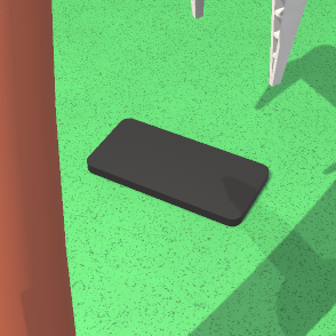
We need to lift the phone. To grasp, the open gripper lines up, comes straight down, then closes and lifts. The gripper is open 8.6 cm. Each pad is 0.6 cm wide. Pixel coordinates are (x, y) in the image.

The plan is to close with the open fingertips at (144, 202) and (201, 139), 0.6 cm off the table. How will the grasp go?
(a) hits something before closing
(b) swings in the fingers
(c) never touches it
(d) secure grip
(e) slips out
d
